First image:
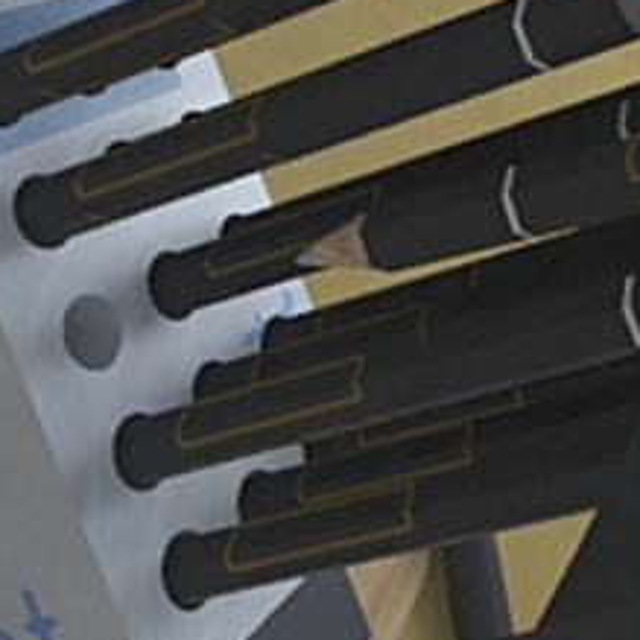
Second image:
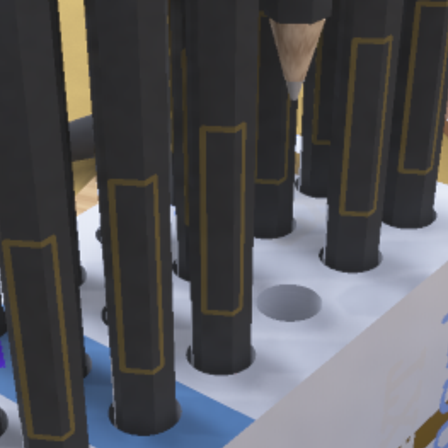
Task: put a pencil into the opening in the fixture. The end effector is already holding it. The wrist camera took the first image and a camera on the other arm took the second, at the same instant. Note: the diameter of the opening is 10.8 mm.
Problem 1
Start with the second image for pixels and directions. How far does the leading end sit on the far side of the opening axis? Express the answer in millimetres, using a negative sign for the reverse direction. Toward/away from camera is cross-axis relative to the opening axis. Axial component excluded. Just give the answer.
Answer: -0.5

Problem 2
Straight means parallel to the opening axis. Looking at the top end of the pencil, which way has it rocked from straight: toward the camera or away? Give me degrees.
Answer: Away from the camera, 4°

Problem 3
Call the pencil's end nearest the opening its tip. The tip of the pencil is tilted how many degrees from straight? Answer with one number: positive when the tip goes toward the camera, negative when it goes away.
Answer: +4°
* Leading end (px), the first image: (298, 260)
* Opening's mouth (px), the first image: (93, 332)
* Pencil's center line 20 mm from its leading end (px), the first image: (433, 225)
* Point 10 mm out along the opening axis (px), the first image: (148, 314)
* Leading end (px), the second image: (293, 98)
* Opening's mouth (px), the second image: (289, 302)
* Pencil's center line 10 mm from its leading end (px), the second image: (296, 29)
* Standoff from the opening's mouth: 35.5 mm
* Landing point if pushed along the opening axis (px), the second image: (284, 304)
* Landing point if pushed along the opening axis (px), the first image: (91, 326)
